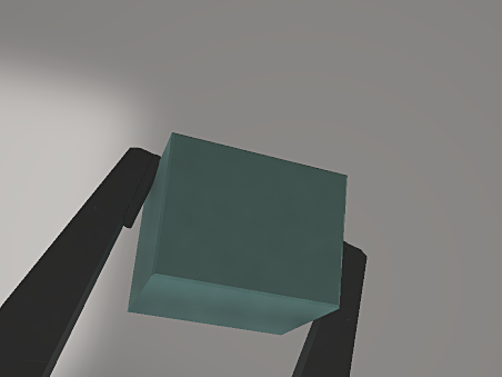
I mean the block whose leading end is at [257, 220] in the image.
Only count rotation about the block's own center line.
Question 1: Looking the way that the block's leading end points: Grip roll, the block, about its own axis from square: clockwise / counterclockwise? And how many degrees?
Clockwise, 16.1°
